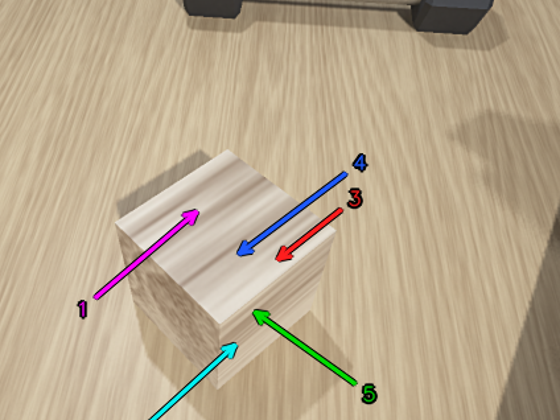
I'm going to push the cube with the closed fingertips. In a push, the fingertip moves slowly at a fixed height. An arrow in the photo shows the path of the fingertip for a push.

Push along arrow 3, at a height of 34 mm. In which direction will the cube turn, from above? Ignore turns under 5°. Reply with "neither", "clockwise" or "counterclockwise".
clockwise
